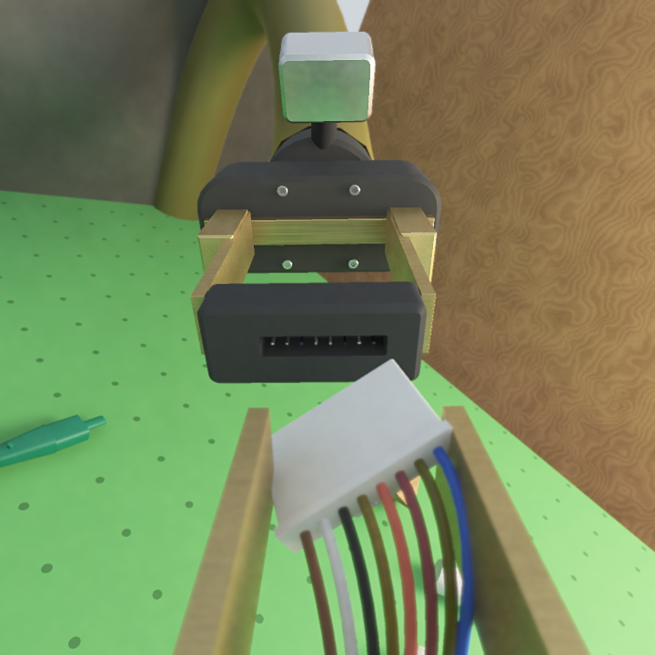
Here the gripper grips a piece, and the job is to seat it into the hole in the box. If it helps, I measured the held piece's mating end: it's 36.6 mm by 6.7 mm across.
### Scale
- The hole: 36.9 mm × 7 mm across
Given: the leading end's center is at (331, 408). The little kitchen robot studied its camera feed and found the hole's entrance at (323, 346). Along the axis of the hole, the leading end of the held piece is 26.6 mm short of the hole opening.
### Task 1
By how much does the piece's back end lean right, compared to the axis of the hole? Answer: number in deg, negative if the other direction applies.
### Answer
17

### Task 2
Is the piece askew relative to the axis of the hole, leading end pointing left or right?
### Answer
left

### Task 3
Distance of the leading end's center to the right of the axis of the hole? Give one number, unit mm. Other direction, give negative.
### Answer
2.3

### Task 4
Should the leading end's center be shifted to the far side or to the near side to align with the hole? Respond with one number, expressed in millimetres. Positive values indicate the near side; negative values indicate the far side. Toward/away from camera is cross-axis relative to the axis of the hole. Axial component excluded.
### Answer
0.1

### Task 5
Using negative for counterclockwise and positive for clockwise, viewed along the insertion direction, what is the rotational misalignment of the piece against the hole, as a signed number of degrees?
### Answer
-27°

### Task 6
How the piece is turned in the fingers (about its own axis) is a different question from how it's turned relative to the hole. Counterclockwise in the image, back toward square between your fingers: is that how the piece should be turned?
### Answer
No

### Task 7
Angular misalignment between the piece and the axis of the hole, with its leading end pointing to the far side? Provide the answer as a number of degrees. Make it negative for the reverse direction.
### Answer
2

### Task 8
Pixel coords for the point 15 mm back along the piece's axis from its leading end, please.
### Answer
(353, 453)

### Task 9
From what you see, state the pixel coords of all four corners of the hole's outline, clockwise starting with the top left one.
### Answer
(257, 336), (388, 335), (386, 355), (260, 356)

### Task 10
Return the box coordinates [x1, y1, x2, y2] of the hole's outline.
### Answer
[257, 335, 388, 356]

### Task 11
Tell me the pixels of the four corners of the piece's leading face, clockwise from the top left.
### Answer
(258, 442), (392, 357), (402, 376), (273, 457)

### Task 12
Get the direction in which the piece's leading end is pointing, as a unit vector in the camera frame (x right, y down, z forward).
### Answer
[-0.29, -0.47, 0.84]

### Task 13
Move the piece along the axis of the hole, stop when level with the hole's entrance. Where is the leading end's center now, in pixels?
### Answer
(331, 346)

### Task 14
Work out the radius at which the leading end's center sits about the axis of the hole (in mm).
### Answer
2.3
